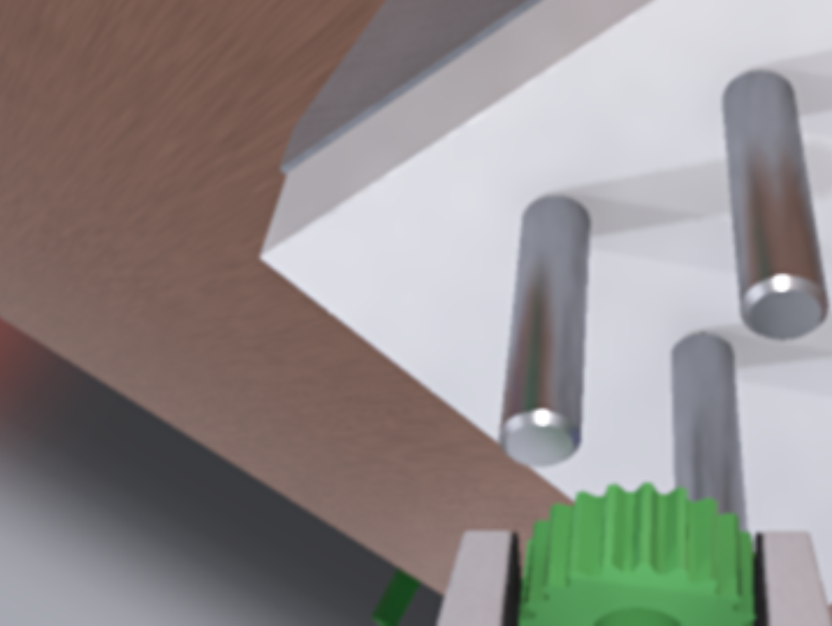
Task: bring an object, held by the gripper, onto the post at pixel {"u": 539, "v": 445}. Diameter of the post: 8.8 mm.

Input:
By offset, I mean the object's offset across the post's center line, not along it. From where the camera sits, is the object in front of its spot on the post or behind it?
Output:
behind
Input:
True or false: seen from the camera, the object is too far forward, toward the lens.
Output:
False
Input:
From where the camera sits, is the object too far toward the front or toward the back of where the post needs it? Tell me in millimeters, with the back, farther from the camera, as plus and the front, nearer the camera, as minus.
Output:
+5.1 mm
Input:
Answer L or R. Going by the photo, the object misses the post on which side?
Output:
R
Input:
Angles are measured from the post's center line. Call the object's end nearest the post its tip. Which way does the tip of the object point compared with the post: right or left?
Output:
Right
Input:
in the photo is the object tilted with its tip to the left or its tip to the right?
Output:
right
